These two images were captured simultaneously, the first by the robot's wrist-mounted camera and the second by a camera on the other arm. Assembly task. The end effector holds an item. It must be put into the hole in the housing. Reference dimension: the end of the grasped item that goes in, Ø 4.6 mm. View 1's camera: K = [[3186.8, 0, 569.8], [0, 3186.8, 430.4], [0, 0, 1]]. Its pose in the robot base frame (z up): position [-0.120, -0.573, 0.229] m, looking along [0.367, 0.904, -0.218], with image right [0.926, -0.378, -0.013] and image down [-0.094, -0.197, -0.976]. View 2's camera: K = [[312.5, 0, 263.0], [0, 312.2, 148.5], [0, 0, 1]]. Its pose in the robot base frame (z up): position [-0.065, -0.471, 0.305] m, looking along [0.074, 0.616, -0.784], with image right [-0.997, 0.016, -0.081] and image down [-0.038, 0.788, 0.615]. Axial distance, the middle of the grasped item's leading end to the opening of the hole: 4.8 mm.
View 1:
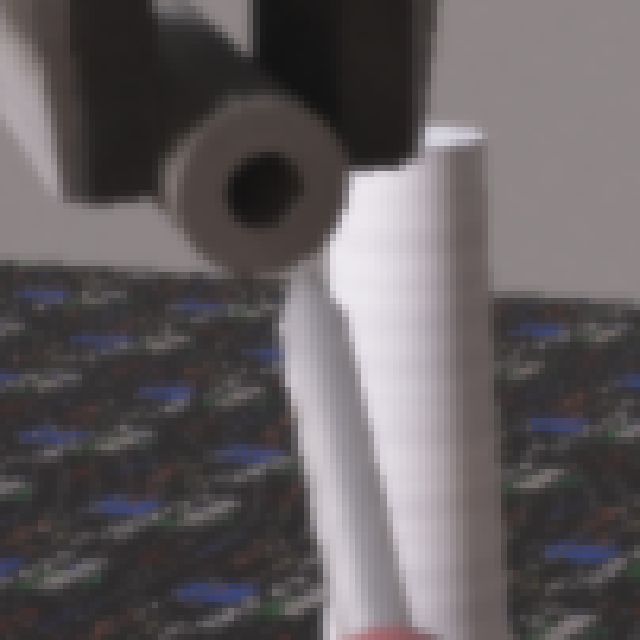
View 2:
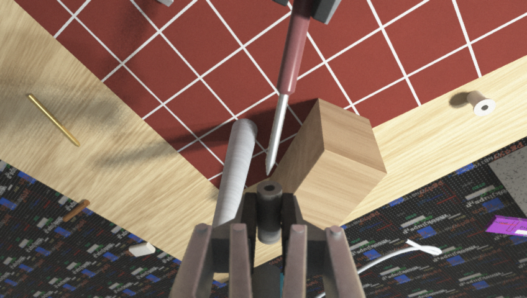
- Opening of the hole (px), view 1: (264, 191)
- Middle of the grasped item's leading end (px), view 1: (302, 264)
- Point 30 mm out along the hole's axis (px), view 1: (409, 338)
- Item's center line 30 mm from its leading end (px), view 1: (358, 550)
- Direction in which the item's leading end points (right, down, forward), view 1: [-0.18, -0.62, 0.76]
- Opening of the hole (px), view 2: (269, 187)
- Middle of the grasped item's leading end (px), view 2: (267, 175)
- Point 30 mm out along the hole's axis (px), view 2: (269, 131)
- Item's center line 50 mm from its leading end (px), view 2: (288, 72)
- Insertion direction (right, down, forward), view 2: [0.00, 0.88, 0.47]
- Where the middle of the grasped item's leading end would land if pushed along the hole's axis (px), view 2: (267, 183)
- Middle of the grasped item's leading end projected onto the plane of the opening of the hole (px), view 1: (281, 242)
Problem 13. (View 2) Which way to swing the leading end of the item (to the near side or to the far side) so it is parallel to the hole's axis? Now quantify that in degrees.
Far side, 16.2°
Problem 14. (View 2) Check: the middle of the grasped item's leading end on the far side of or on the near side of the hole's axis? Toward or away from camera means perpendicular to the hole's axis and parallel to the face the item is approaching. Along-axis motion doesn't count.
Far side
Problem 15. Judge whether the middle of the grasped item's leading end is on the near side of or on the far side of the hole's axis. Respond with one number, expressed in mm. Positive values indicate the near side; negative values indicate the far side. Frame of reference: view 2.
-4
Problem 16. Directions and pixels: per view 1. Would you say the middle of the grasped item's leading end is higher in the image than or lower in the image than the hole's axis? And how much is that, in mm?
Lower, 4 mm
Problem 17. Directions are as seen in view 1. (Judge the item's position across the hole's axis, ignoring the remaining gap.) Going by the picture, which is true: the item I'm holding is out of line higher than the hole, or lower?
lower
